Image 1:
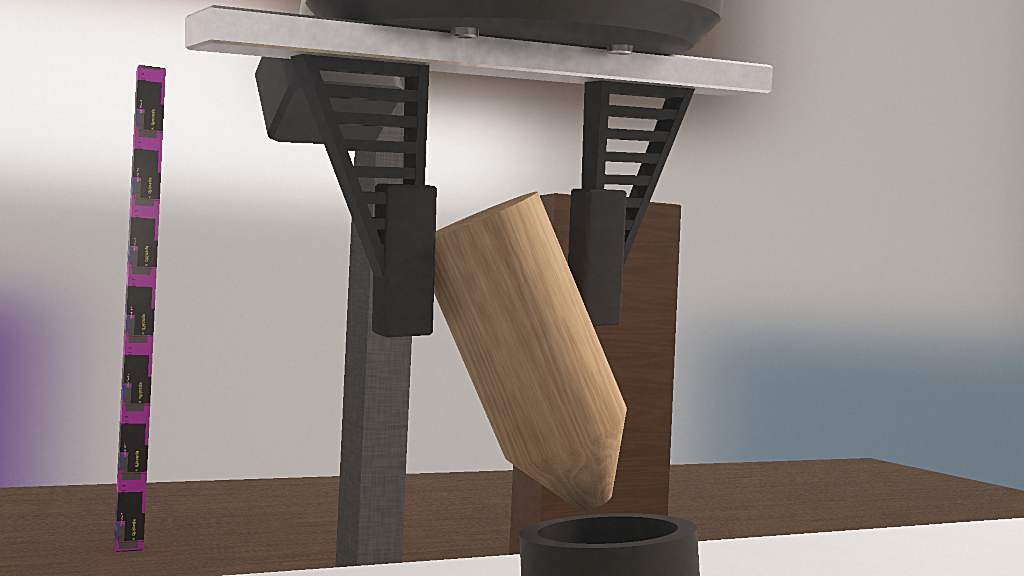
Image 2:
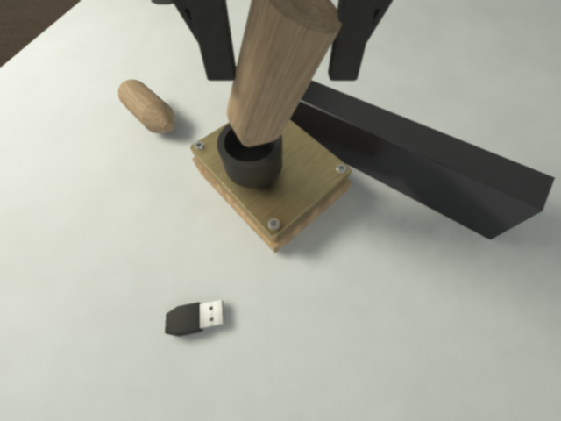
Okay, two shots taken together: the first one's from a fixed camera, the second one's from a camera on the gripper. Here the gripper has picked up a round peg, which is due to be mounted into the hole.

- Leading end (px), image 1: (594, 501)
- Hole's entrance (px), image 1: (607, 529)
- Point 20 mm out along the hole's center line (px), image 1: (601, 430)
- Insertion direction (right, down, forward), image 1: [0.05, 1.00, -0.04]
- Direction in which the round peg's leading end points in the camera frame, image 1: [0.38, 0.91, 0.13]
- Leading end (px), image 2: (247, 140)
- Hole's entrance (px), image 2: (249, 141)
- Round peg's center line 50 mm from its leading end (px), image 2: (284, 45)
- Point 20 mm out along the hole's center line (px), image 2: (244, 110)
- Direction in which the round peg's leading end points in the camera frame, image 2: [-0.37, 0.37, 0.85]
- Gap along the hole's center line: 5.1 mm
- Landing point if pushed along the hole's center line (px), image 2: (248, 147)
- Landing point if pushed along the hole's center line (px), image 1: (595, 526)
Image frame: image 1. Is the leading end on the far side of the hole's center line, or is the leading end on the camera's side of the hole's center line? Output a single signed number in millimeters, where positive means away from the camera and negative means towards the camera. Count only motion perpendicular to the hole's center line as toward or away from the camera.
3.8
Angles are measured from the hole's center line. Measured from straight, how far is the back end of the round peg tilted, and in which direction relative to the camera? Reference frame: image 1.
12°, toward the camera
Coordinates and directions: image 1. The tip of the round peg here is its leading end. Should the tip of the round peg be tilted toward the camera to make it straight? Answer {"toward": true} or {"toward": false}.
{"toward": true}
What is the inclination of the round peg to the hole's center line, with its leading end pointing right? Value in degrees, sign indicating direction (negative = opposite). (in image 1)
19
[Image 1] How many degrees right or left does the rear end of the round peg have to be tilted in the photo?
19° right.
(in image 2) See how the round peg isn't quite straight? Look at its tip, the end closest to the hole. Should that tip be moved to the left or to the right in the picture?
Right
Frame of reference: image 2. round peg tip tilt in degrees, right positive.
-21
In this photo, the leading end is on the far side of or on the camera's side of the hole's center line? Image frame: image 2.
Camera's side
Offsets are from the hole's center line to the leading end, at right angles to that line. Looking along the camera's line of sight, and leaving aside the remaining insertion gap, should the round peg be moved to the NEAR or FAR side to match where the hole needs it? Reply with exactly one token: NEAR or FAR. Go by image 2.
FAR
